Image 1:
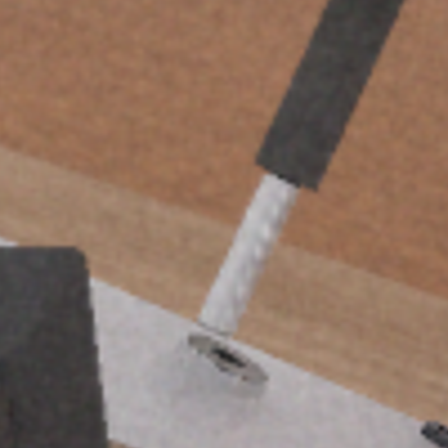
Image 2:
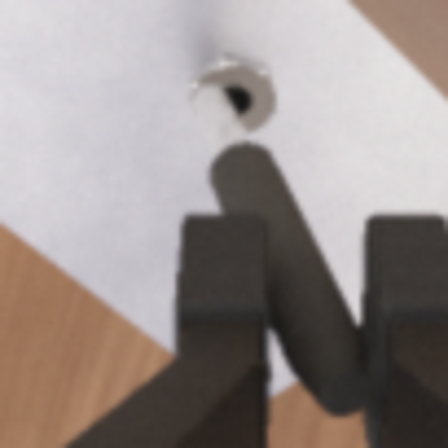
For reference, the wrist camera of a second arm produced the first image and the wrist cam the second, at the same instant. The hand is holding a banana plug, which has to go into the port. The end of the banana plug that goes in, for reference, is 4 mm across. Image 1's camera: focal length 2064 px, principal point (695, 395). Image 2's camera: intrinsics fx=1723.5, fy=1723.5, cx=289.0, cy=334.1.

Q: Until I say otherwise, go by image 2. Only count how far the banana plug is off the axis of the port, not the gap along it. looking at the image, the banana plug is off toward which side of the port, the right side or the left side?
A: the left side
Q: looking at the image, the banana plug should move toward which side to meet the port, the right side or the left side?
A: the right side
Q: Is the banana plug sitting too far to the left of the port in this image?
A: Yes
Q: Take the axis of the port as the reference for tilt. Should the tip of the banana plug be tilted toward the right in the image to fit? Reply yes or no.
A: yes
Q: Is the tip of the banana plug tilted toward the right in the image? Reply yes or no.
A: no
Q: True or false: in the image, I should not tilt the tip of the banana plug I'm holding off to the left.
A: True
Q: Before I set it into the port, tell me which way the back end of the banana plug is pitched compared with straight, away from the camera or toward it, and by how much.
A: Toward the camera by 9°
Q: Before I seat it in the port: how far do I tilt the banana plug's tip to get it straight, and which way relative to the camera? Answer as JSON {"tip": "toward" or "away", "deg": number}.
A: {"tip": "toward", "deg": 9}
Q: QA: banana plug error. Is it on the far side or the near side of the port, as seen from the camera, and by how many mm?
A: Near side, 1.9 mm
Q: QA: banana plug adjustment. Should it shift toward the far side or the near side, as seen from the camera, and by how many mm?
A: Far side, 1.9 mm
